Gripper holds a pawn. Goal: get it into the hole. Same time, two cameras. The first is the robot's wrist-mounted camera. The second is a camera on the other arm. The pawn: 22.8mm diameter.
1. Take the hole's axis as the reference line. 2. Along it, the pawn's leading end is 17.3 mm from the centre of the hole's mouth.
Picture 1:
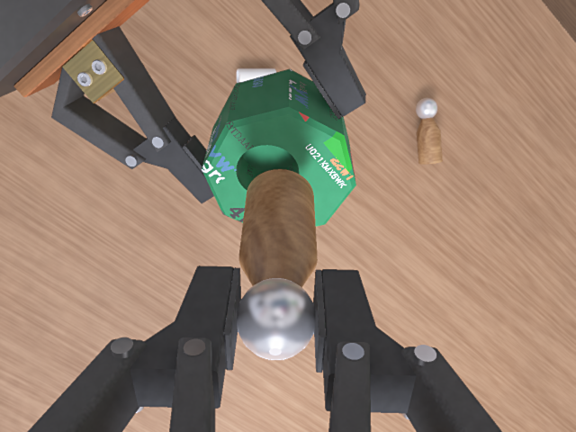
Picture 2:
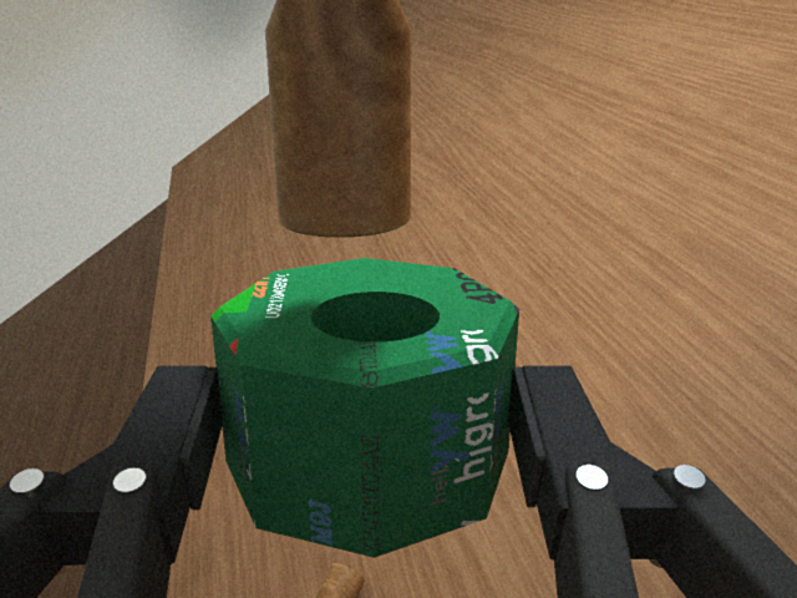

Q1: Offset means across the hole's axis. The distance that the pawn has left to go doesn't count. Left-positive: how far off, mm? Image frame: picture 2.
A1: 5.1 mm
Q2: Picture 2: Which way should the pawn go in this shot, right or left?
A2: It should go right.
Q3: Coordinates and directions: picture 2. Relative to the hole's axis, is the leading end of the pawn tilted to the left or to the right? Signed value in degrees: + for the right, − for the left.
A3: 1
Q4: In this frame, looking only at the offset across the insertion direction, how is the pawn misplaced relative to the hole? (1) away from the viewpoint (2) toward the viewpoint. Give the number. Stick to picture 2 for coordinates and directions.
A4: 1
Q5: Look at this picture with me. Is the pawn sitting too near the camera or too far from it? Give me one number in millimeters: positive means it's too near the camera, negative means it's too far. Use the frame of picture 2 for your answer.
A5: -1.7 mm
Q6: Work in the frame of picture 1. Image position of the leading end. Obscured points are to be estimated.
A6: (280, 196)
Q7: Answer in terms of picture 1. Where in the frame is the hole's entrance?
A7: (267, 172)
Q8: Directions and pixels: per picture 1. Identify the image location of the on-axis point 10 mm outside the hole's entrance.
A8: (266, 188)
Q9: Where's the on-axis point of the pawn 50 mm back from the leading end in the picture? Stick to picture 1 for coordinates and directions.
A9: (276, 311)
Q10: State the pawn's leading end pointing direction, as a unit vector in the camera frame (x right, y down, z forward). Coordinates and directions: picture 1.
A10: [0.01, -0.62, 0.78]
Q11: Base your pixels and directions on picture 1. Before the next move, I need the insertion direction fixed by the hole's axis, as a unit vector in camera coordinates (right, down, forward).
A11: [0.01, -0.63, 0.78]
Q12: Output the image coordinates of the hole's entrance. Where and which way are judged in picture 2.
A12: (375, 314)
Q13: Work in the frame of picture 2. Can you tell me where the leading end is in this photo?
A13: (345, 219)
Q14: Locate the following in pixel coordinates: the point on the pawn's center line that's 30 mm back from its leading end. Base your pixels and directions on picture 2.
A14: (338, 33)
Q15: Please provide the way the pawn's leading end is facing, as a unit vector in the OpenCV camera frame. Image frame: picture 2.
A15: [0.00, 0.93, 0.37]
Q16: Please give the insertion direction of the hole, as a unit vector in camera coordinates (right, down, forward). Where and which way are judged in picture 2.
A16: [-0.01, 0.93, 0.37]
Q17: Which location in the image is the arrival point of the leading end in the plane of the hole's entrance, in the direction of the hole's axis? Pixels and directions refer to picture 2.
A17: (347, 311)
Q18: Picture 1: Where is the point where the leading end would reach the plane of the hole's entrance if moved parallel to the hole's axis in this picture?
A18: (281, 168)
